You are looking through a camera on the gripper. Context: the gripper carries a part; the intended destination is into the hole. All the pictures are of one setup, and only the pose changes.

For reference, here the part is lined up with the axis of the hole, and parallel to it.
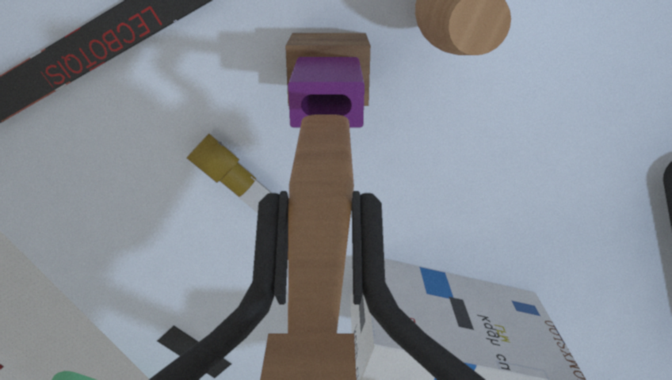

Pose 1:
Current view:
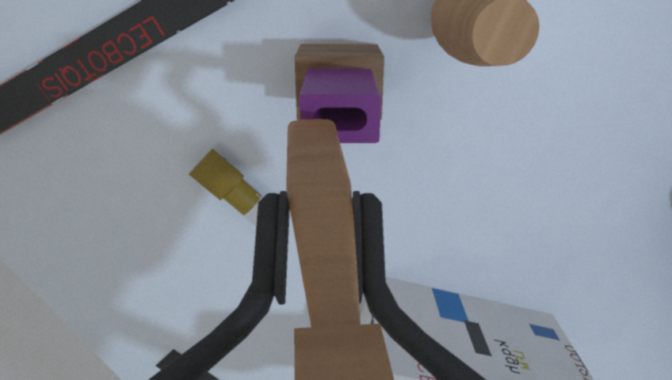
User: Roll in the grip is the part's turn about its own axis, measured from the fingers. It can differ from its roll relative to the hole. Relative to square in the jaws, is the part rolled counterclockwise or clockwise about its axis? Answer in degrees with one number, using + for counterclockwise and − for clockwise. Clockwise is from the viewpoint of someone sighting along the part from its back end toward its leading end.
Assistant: 0

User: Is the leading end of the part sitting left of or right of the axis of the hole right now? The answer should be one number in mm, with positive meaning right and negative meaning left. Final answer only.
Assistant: -8.8

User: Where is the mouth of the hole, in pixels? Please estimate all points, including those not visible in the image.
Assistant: (340, 119)

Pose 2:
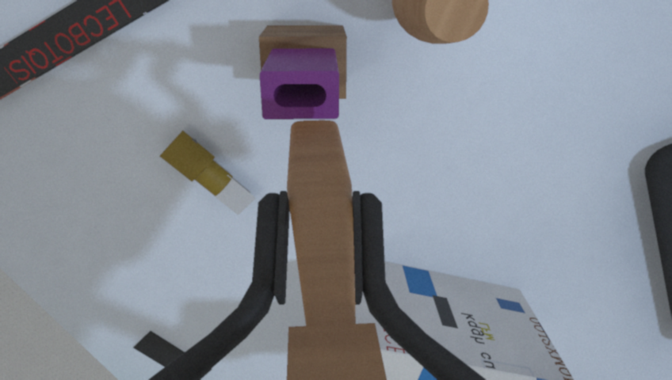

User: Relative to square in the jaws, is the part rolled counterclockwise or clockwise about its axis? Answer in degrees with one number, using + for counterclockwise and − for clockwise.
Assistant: 0

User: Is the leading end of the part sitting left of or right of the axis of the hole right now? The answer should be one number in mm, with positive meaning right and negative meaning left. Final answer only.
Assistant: 5.1

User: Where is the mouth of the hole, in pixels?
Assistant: (300, 95)

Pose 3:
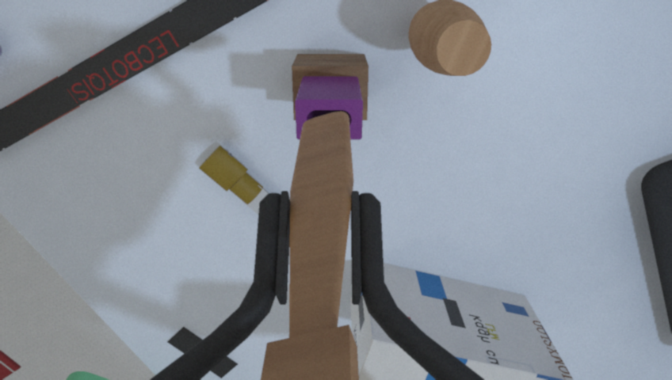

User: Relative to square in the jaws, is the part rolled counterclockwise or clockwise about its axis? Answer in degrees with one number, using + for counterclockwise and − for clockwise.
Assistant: 16

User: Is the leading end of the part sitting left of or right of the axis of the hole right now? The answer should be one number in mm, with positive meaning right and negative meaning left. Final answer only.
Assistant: -0.5

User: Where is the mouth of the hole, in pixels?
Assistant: (329, 119)

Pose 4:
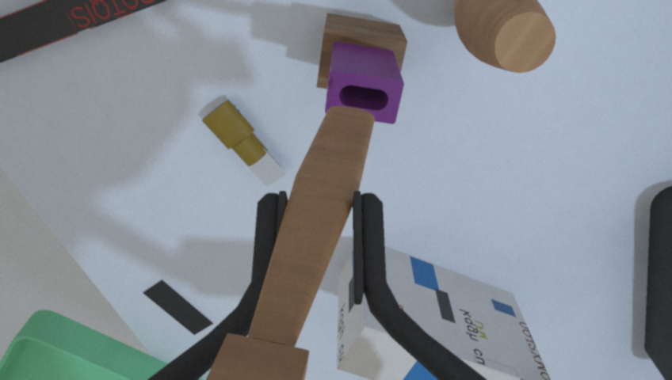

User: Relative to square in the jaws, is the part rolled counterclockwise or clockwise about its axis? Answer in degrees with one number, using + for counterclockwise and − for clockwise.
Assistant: -7

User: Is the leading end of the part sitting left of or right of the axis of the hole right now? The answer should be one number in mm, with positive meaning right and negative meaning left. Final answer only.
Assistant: -3.9

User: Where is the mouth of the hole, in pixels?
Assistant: (363, 97)

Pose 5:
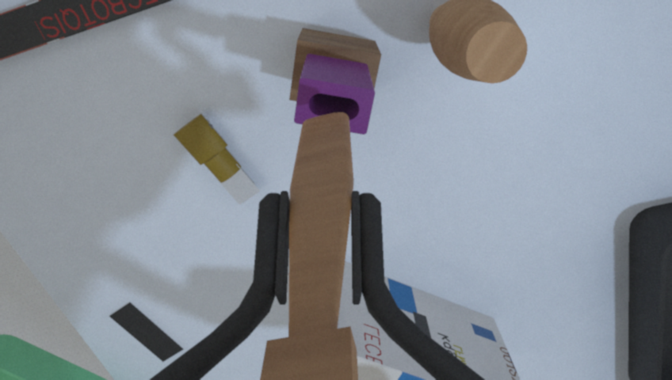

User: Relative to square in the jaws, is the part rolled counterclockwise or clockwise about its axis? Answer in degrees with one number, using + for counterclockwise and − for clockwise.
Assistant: 12

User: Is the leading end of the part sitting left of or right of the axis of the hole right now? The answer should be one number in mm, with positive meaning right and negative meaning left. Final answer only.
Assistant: -2.5

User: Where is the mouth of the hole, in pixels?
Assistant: (334, 106)
